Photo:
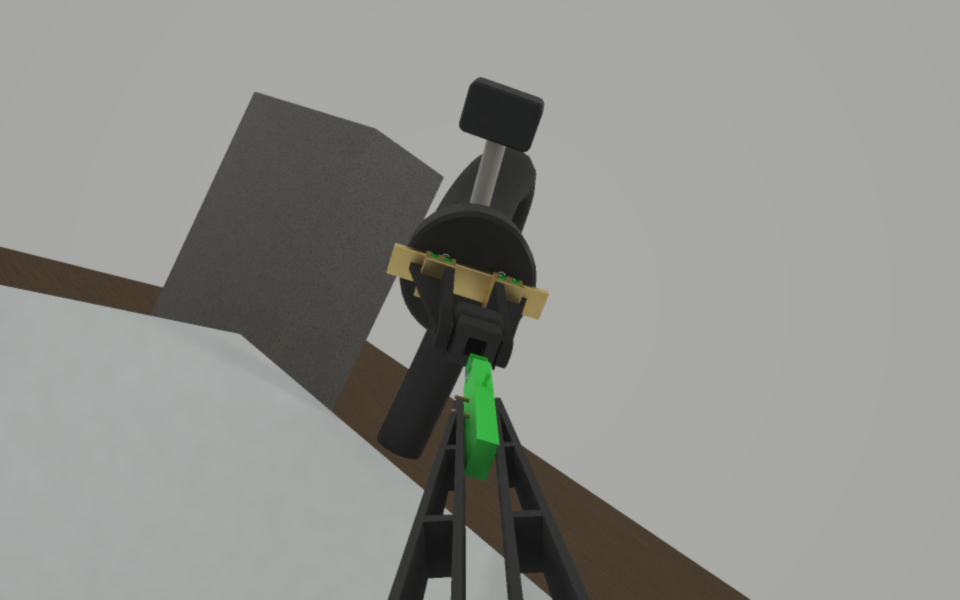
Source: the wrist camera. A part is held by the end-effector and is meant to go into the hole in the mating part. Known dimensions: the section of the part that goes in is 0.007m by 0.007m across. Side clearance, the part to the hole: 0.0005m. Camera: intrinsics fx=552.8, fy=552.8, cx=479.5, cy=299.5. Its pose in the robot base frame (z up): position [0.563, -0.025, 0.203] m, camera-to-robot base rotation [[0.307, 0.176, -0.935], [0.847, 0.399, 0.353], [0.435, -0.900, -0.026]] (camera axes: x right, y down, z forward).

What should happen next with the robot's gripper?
It's lined up and straight, so guide it straight in.

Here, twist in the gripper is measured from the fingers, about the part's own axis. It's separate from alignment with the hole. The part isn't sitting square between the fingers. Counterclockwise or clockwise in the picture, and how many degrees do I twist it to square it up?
Counterclockwise, 21°

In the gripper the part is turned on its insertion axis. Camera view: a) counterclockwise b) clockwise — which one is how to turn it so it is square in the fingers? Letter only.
a

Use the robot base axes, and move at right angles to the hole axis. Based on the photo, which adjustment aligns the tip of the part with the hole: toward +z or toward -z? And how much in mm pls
0.3 mm +z

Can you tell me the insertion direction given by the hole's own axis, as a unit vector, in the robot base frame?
[-0.96, 0.18, 0.24]

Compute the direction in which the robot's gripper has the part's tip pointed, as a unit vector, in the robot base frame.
[-0.95, 0.19, 0.24]
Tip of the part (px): x=476, y=363
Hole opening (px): x=474, y=348
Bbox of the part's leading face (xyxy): [464, 352, 488, 374]
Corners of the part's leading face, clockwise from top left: x=470, y=352, x=488, y=358, x=482, y=374, x=464, y=369
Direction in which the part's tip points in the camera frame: [-0.03, -0.31, 0.95]
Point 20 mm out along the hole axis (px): x=476, y=369
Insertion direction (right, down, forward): [-0.04, -0.31, 0.95]
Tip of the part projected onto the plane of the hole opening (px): x=475, y=349
